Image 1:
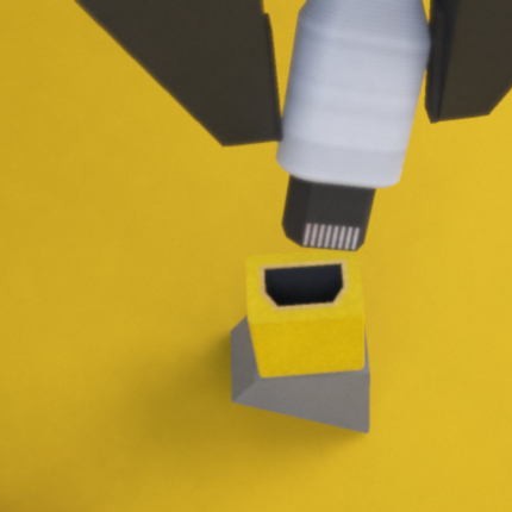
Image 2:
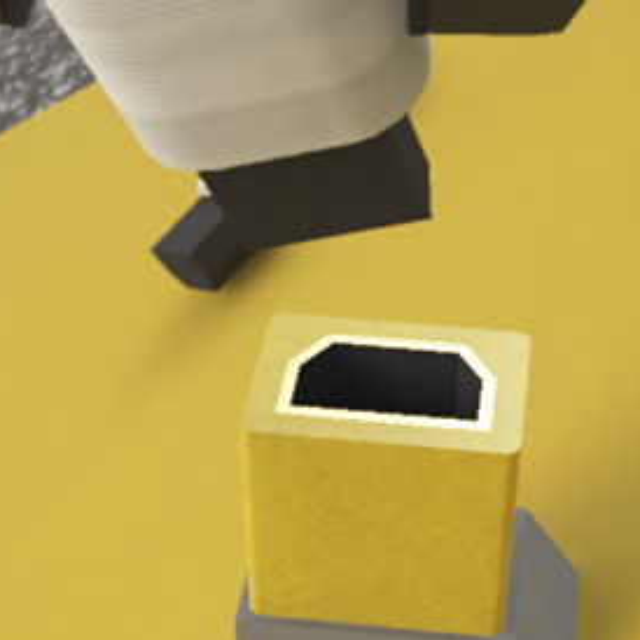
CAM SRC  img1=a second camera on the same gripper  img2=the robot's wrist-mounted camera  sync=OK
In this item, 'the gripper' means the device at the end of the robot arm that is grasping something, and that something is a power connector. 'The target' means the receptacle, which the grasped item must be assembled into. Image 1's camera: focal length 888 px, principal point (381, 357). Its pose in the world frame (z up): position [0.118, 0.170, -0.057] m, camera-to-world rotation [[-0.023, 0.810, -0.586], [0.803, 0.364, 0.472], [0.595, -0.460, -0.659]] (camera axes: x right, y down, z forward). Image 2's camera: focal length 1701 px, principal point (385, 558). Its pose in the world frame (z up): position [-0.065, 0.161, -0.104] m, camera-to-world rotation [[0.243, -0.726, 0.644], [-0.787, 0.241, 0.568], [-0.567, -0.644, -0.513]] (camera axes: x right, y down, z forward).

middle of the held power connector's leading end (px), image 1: (324, 239)
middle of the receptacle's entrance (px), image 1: (304, 285)
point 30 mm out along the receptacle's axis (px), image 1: (291, 159)
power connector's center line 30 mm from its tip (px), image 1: (363, 40)
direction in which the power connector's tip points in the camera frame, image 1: [-0.21, 0.83, 0.52]
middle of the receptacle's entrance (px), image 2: (390, 380)
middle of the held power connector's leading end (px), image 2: (339, 191)
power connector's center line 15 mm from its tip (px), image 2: (261, 46)
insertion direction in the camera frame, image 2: [-0.02, 0.73, 0.69]
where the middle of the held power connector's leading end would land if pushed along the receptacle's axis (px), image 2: (339, 362)
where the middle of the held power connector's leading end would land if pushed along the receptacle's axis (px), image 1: (327, 291)

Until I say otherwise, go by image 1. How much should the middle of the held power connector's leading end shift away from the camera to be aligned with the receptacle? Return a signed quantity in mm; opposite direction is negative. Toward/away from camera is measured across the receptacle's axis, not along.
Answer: 1.5

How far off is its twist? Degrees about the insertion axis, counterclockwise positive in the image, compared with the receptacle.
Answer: +5

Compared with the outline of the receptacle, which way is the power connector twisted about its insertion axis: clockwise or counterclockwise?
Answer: It's twisted counterclockwise.

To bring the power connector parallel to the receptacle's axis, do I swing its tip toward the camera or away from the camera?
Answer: away

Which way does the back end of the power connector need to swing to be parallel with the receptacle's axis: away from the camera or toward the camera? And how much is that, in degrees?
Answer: toward, 26°

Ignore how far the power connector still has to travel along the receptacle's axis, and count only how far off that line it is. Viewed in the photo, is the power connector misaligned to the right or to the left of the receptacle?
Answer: Right

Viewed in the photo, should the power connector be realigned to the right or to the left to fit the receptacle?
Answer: Left

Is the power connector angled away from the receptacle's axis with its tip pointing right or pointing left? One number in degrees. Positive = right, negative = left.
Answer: -14

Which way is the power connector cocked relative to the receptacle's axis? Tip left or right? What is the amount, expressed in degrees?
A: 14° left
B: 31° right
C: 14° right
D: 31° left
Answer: A

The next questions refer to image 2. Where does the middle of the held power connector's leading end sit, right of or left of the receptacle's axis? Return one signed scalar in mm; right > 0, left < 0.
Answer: -3.5
